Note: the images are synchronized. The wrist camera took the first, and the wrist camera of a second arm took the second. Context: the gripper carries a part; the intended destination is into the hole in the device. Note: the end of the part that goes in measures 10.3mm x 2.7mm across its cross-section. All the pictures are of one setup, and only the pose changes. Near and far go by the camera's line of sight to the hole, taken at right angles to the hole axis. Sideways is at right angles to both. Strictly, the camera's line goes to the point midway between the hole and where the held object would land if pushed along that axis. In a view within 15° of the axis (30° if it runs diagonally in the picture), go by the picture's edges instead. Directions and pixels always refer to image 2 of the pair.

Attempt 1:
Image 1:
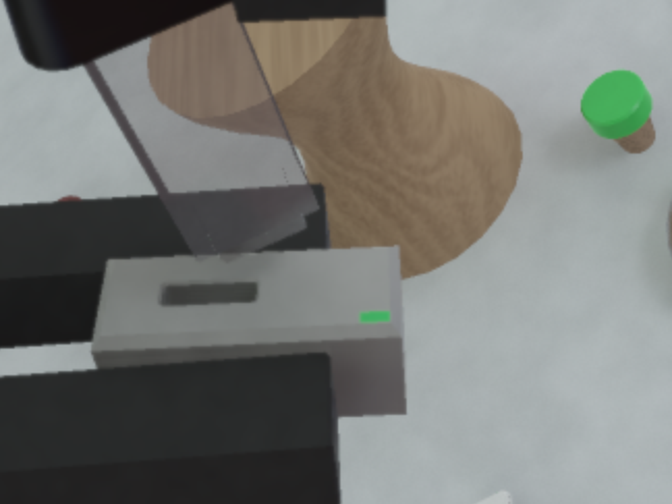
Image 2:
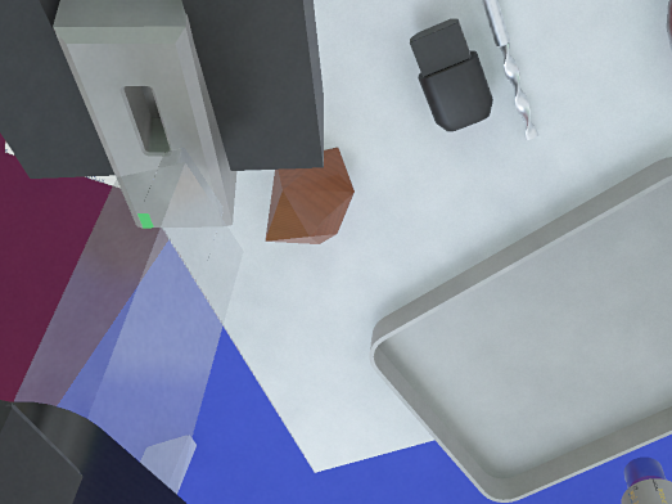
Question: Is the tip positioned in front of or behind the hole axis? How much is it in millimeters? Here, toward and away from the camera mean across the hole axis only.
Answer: Behind, 4.6 mm

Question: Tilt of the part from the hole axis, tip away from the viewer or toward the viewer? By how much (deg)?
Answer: Away, 6 degrees

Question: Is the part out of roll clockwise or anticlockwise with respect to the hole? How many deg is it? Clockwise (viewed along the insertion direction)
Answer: Anticlockwise, 20 degrees
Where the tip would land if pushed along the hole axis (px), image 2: [198, 158]

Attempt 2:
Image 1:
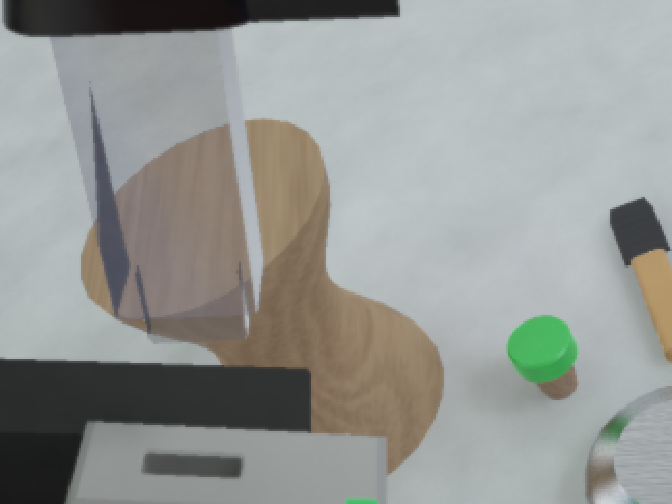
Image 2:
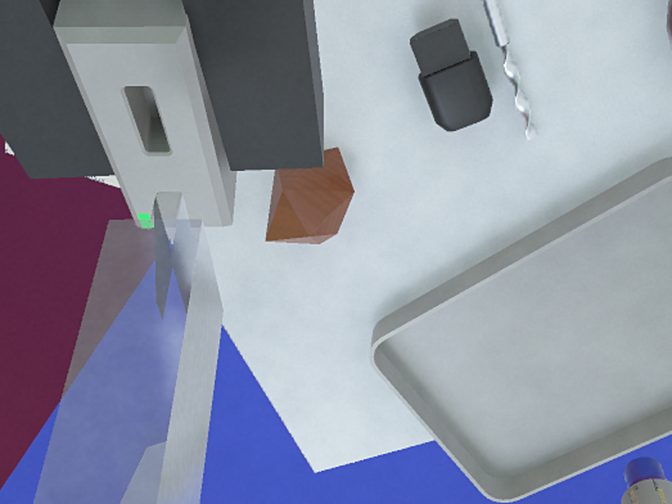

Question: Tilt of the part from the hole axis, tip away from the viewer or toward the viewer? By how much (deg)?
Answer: Away, 7 degrees

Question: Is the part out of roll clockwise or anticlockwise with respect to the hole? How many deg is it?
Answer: 0 degrees
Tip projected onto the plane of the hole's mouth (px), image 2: [191, 124]

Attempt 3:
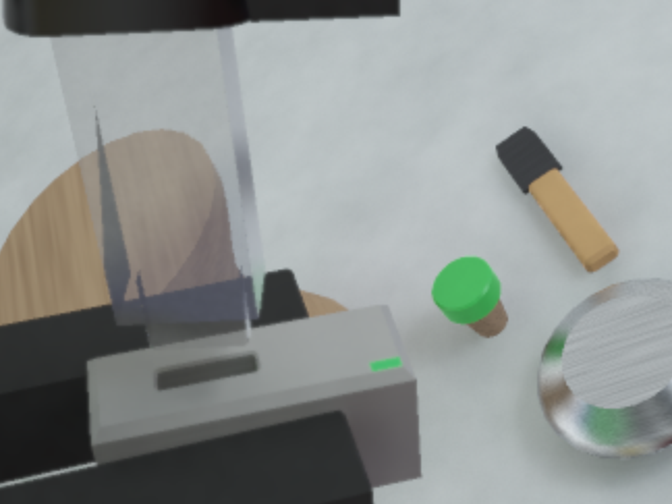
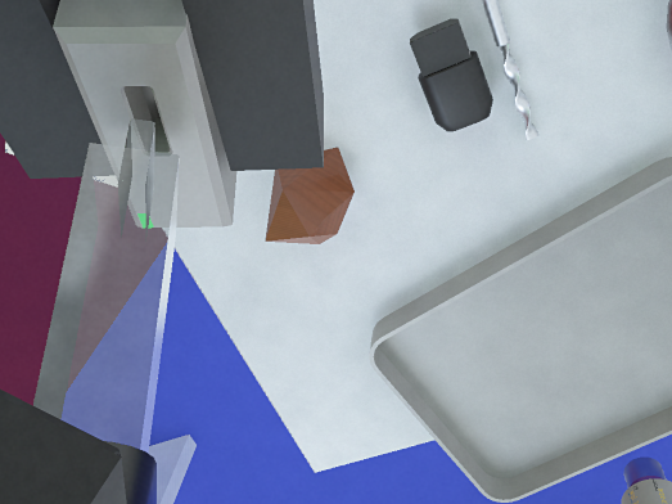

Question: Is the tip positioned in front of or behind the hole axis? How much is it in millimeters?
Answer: 0.0 mm

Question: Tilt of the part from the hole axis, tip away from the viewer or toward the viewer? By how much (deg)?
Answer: 0 degrees

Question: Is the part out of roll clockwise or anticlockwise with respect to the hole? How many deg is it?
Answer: Clockwise, 13 degrees
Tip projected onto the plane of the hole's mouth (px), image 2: [147, 123]

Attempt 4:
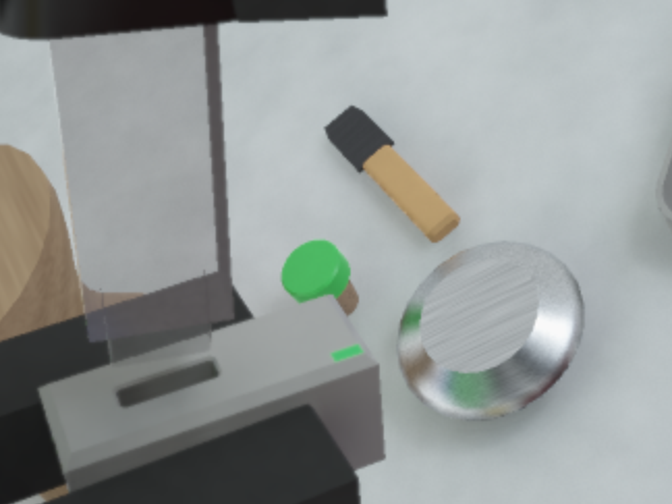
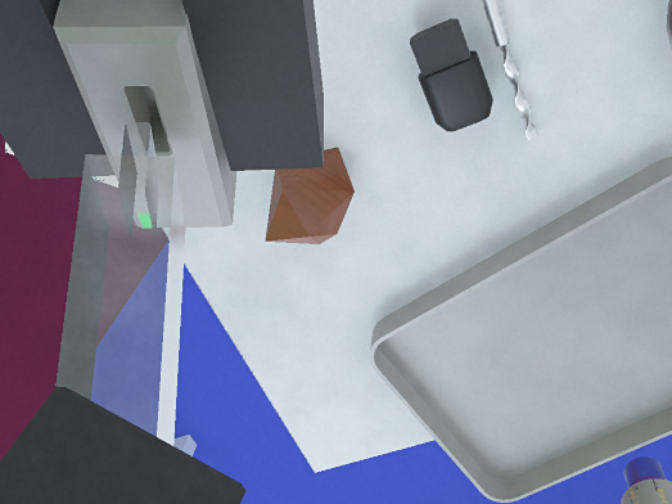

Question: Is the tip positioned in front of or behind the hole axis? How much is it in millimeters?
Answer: 0.0 mm

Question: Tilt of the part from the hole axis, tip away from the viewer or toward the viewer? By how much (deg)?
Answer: Toward, 4 degrees

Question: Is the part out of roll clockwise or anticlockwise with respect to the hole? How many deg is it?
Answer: Clockwise, 7 degrees
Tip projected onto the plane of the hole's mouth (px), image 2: [148, 122]
